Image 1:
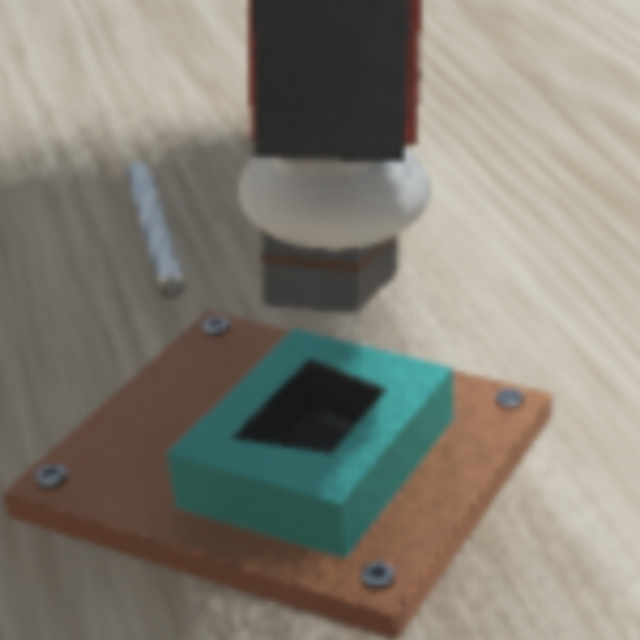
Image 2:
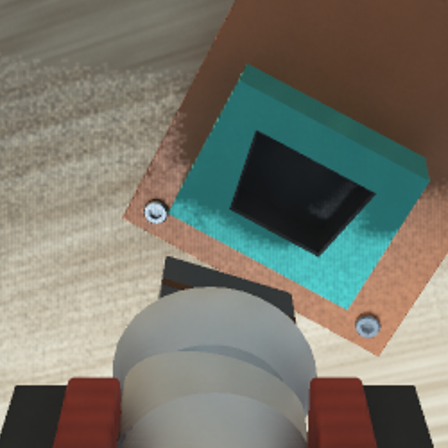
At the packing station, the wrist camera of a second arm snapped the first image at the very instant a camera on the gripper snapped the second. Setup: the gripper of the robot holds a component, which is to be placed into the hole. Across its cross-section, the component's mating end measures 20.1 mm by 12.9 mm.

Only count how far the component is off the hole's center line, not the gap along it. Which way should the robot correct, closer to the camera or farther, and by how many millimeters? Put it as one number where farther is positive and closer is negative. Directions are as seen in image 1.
+11 mm
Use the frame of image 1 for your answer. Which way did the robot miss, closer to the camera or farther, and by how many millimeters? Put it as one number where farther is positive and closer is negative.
-11 mm
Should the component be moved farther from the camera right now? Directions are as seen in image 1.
Yes
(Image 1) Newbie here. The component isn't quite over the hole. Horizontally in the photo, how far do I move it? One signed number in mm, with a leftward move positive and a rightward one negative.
+5 mm
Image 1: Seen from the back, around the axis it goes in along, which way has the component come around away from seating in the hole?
Counterclockwise
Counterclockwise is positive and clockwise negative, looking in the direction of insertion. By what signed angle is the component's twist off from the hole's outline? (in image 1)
+7°
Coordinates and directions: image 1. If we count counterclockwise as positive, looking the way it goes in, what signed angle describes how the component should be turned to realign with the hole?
-7°
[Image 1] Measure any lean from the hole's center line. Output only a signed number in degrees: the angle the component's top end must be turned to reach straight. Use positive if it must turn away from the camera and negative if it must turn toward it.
-9
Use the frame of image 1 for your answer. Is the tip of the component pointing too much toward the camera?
Yes
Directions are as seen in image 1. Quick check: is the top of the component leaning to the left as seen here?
No.
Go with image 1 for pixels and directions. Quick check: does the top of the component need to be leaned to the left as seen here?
Yes.
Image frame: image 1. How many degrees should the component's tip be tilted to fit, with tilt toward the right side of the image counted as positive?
5°
